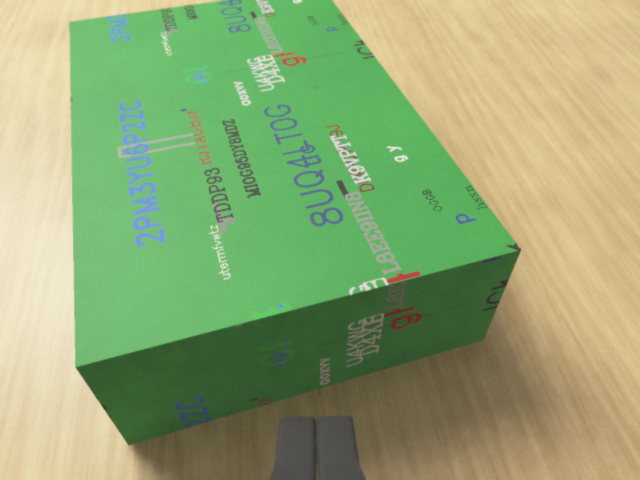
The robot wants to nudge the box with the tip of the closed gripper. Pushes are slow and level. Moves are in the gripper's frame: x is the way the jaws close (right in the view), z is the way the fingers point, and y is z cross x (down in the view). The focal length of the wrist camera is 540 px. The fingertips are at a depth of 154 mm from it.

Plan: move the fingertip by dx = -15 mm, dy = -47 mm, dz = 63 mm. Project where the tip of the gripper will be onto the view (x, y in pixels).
[273, 232]

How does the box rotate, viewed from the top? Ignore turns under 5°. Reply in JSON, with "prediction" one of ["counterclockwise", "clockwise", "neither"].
{"prediction": "neither"}
